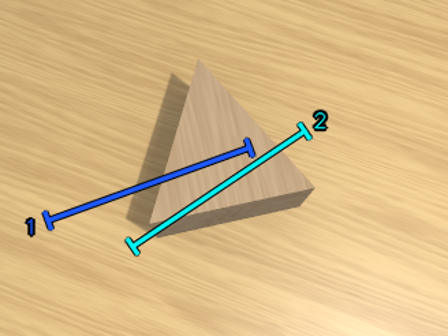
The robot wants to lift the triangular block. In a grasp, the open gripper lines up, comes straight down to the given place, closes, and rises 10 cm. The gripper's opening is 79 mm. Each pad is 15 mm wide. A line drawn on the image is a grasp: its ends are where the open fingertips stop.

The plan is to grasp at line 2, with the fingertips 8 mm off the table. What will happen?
It's held firmly, and lifts cleanly.
